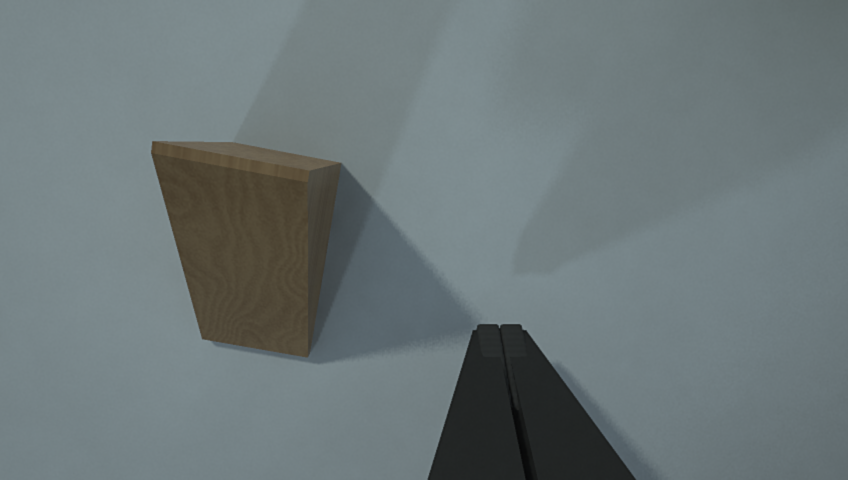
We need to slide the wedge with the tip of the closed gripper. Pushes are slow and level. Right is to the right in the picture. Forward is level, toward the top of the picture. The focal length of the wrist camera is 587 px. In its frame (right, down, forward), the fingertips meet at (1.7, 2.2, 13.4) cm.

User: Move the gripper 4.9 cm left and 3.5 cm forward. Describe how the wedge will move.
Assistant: It slides, and turns counterclockwise by about 20° (seen from above).

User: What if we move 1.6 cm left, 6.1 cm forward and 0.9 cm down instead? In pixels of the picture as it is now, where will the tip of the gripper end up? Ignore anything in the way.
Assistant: (425, 66)

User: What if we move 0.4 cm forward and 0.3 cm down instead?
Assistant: (496, 314)

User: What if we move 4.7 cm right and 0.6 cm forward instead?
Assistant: (702, 309)
